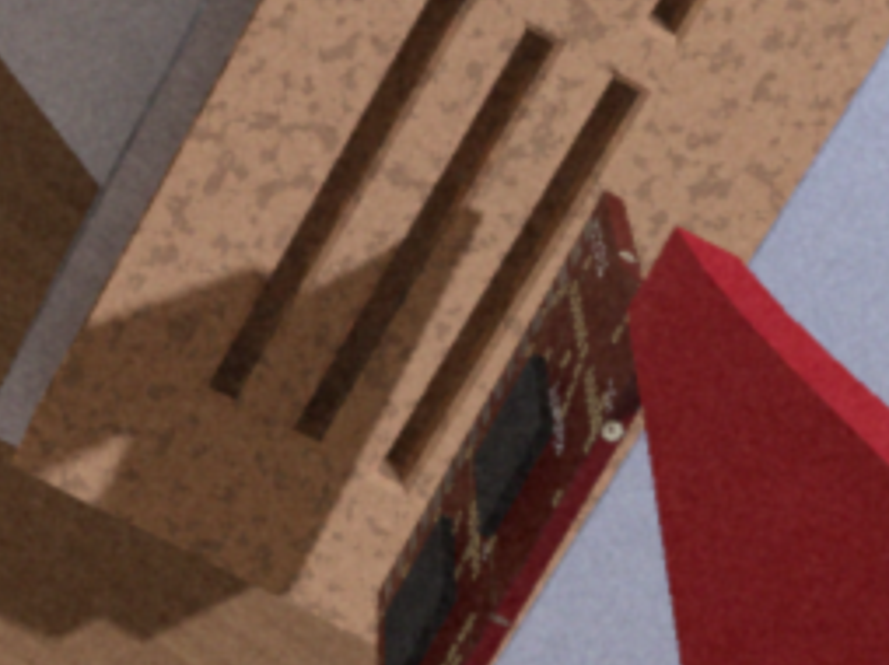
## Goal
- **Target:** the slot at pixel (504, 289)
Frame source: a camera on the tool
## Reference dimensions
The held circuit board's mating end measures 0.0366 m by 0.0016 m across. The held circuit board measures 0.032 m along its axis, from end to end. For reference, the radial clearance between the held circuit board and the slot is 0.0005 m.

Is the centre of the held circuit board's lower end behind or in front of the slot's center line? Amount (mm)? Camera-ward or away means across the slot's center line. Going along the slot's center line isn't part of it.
4.8 mm behind

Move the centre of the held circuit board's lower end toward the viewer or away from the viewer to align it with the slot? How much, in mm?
4.8 mm toward

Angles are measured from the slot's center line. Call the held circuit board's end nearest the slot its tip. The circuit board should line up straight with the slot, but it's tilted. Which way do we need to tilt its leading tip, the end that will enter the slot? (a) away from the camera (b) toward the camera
a

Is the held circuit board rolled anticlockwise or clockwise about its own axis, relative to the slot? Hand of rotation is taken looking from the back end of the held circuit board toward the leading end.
Anticlockwise

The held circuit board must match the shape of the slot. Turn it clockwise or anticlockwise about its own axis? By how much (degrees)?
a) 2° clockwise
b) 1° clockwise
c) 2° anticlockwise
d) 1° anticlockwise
a

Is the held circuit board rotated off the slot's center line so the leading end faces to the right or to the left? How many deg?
1° left
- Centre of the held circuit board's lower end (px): (496, 400)
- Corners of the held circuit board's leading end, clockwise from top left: (604, 188), (623, 197), (396, 598), (377, 590)
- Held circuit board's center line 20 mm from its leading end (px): (506, 520)
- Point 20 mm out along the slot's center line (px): (510, 378)
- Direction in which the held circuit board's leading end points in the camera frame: [-0.06, -0.40, 0.92]
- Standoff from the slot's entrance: 11.7 mm
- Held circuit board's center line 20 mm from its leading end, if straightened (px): (502, 507)
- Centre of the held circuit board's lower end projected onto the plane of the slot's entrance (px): (493, 347)
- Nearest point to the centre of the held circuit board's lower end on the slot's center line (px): (507, 339)
